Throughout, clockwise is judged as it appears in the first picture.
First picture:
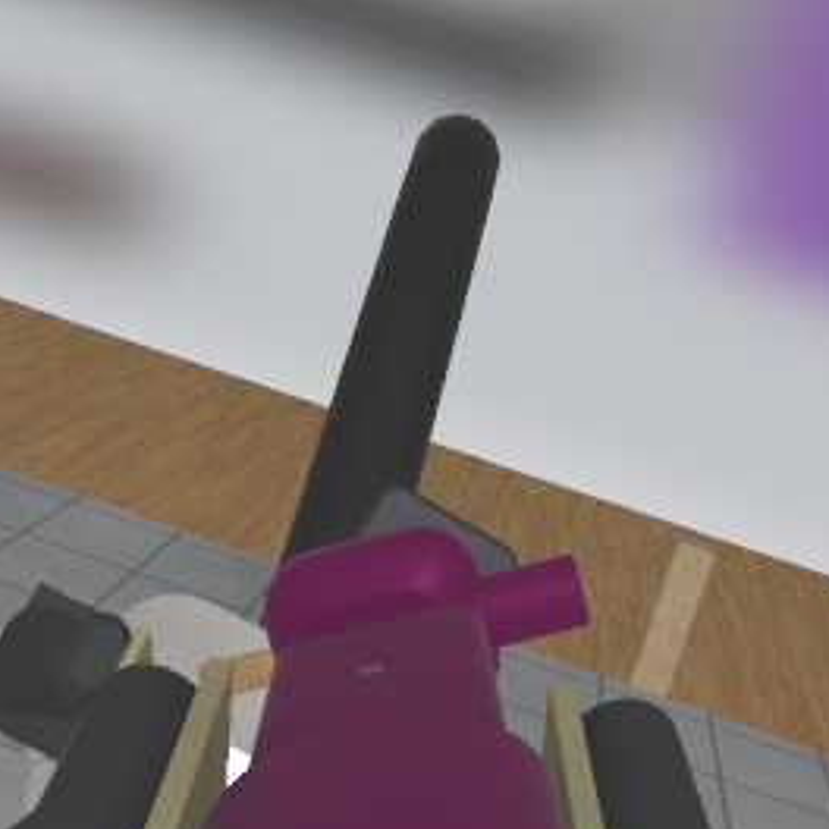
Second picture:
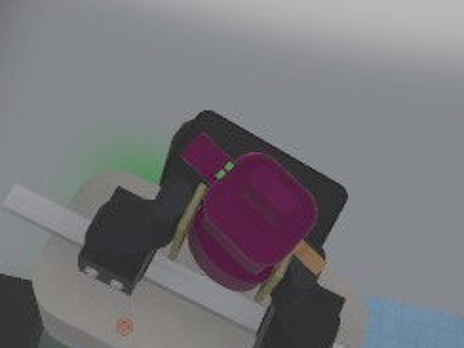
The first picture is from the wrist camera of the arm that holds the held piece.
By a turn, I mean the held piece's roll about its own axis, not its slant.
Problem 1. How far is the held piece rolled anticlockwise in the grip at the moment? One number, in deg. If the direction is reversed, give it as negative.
+18

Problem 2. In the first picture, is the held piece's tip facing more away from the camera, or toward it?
Away

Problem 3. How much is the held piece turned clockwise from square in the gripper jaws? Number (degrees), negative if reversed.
-18
